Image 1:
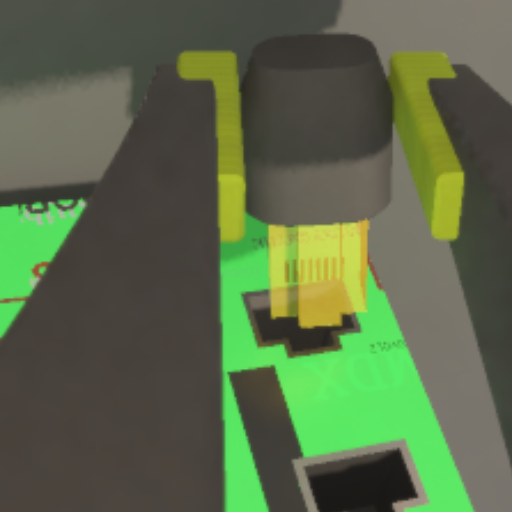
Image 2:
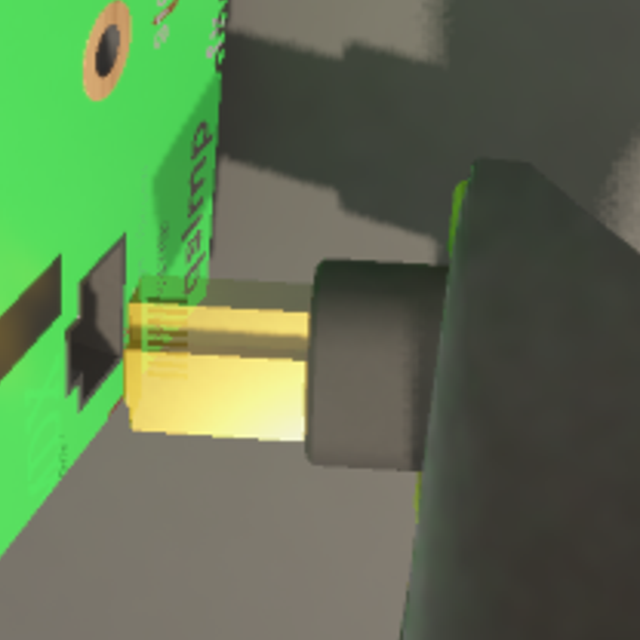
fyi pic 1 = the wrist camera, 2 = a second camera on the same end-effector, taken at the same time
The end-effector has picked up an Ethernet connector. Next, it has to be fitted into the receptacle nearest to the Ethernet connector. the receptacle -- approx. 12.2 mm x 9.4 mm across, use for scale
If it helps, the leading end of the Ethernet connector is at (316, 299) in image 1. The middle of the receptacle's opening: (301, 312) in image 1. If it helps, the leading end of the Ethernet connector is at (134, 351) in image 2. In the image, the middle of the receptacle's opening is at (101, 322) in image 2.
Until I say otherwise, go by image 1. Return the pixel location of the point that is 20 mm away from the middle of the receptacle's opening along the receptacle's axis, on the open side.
(326, 208)

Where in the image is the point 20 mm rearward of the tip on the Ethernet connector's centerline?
(315, 163)

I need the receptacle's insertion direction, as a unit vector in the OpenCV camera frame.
[-0.08, 0.76, 0.65]

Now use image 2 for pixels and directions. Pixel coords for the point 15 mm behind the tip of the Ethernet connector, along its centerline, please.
(311, 362)

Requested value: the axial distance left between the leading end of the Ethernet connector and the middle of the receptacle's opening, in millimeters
3.6

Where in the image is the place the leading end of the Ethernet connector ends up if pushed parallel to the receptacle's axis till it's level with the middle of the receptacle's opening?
(96, 339)

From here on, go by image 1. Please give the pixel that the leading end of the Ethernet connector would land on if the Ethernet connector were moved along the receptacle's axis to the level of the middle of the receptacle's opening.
(312, 317)

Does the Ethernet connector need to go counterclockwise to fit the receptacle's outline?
Yes

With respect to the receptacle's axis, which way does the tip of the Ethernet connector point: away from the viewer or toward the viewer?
Toward
